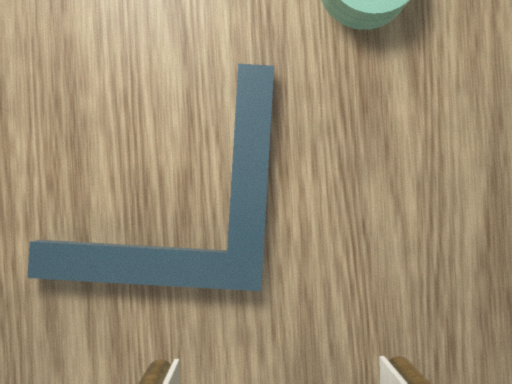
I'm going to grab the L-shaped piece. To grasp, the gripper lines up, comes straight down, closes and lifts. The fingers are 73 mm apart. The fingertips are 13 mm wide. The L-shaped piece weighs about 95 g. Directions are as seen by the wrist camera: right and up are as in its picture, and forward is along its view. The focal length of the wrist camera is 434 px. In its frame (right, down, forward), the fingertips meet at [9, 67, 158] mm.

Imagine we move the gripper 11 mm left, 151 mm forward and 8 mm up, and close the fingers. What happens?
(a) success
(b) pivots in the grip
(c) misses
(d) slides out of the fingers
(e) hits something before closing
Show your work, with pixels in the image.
Open fingertips: [201, 274] and [303, 273]
Their height above the table: 5 mm
Way in: a finger hits the L-shaped piece at [199, 285].
Answer: e

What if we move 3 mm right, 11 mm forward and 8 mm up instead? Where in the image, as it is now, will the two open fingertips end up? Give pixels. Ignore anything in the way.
[192, 344] and [380, 342]

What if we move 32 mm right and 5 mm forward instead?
[266, 370] and [460, 368]
